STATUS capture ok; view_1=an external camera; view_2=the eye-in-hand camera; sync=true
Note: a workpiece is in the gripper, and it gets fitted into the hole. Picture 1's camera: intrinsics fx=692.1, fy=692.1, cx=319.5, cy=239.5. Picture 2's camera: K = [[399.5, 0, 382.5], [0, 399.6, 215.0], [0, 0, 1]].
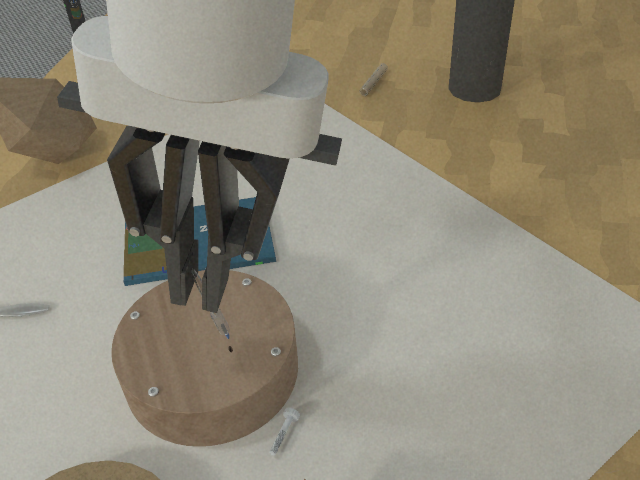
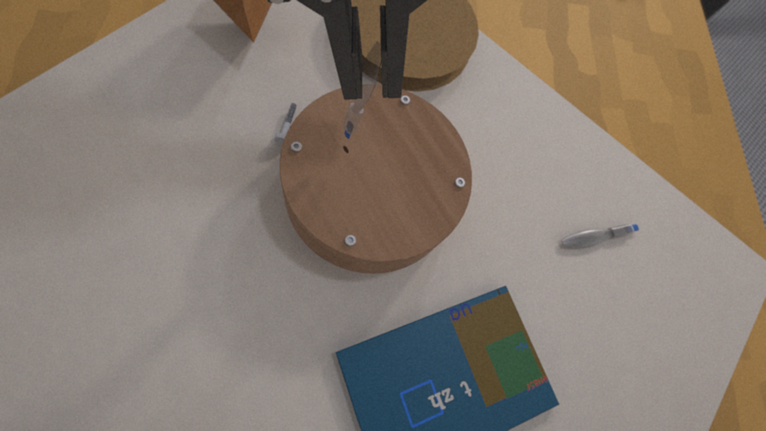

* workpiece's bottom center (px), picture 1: (227, 335)
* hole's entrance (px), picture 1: (230, 349)
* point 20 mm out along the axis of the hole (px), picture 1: (225, 327)
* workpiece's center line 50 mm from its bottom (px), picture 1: (199, 283)
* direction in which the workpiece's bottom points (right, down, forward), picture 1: [0.20, 0.65, 0.74]
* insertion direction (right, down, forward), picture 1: [0.04, 0.73, 0.68]
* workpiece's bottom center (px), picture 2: (346, 135)
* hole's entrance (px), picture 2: (345, 149)
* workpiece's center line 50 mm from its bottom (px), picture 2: (372, 65)
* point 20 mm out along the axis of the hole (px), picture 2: (348, 131)
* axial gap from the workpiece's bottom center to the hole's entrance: 14 mm
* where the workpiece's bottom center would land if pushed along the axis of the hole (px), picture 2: (344, 147)
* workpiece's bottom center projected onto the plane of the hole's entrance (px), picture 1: (231, 350)

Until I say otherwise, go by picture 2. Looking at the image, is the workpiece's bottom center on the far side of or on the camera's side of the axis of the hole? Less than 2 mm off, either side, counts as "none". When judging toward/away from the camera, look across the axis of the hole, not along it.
none

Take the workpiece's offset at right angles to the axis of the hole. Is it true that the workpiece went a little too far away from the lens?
Yes

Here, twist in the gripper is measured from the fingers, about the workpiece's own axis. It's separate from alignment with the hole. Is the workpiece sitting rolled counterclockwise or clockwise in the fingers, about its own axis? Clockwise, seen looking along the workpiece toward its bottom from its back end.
counterclockwise

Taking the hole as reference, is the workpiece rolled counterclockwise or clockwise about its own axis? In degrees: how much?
Unclear from this view: somewhere between 25° clockwise and 5° counterclockwise. A closer look or another angle would help.

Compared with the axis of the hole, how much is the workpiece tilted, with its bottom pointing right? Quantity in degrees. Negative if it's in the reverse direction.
-7

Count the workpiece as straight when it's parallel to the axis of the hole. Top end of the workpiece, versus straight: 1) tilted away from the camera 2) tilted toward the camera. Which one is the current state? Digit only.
1

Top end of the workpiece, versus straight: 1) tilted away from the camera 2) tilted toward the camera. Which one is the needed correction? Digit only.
2
